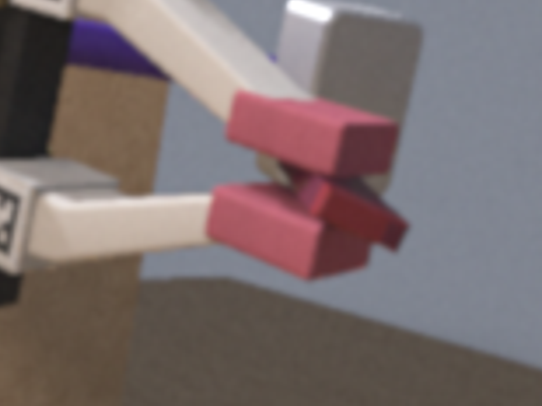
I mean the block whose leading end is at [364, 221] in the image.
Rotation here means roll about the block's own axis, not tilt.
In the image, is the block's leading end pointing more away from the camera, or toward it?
toward

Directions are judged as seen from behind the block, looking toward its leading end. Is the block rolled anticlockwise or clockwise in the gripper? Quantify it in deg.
15 degrees anticlockwise

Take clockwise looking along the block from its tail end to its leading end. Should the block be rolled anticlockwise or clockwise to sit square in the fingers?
clockwise
